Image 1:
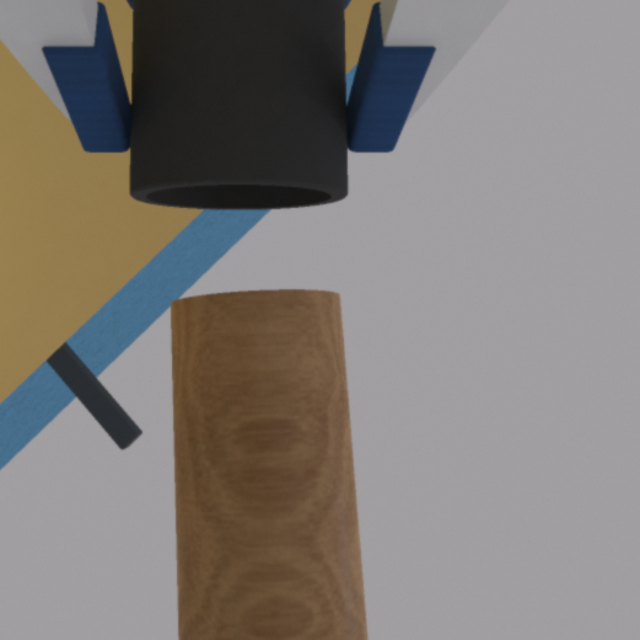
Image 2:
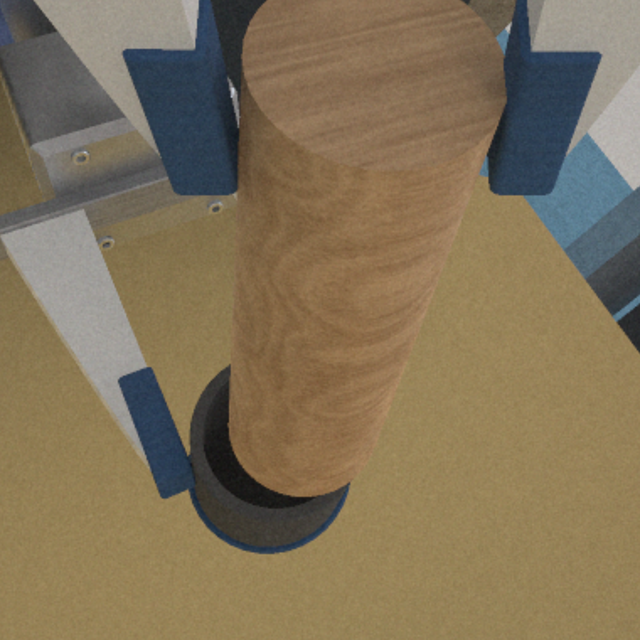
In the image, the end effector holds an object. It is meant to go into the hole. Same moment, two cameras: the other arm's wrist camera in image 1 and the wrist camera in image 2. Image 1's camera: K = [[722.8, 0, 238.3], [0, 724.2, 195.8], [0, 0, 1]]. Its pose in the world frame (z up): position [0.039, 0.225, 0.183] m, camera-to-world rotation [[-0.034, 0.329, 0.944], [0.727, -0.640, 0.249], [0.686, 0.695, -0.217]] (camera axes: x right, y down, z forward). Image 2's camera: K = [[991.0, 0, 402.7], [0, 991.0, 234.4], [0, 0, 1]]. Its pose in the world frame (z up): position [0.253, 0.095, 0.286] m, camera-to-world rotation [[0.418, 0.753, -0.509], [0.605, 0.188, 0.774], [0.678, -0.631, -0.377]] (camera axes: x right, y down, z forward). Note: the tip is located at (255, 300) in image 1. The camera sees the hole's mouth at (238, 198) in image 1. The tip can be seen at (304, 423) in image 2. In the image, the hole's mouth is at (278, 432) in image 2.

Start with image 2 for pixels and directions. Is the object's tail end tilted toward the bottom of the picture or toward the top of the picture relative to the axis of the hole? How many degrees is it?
Up, 7 deg
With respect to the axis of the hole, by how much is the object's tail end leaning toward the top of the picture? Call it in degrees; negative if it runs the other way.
+7
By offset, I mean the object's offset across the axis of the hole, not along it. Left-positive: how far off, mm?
-4.4 mm
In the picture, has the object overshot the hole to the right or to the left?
It has overshot to the right.
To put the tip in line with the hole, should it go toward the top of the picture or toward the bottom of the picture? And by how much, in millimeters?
Up, 2.4 mm
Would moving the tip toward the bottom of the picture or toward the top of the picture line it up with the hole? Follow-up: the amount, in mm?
Up, 2.4 mm
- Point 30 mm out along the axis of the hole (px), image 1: (238, 369)
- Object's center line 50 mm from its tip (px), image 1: (271, 604)
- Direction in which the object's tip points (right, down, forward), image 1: [-0.05, -0.97, 0.24]
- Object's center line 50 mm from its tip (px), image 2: (327, 309)
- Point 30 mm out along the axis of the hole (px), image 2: (286, 395)
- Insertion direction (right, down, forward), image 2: [-0.17, 0.43, 0.89]
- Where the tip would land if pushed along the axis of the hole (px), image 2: (297, 444)
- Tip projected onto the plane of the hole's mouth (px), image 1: (254, 200)
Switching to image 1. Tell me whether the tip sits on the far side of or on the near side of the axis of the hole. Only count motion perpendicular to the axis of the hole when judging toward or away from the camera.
Far side
